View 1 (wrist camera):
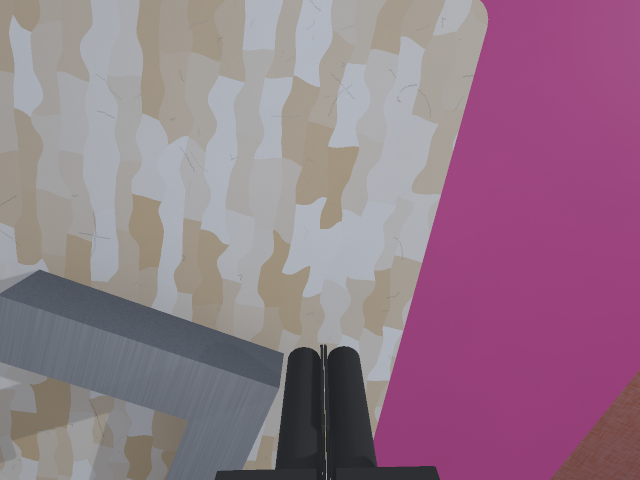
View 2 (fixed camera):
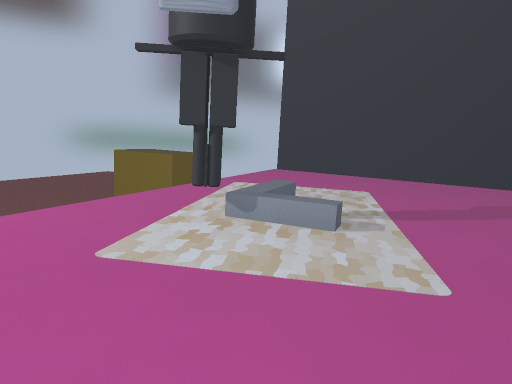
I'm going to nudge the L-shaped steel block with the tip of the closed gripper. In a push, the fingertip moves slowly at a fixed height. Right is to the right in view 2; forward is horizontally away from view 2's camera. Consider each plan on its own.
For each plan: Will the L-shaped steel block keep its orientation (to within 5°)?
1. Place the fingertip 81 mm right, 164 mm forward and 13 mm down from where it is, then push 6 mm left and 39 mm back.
Yes
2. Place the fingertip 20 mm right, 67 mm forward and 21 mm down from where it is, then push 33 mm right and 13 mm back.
Yes
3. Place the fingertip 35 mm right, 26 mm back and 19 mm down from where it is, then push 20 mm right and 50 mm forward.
Yes
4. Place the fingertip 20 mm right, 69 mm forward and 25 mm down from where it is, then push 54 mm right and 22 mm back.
Yes
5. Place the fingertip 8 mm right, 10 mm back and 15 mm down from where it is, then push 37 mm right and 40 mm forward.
Yes
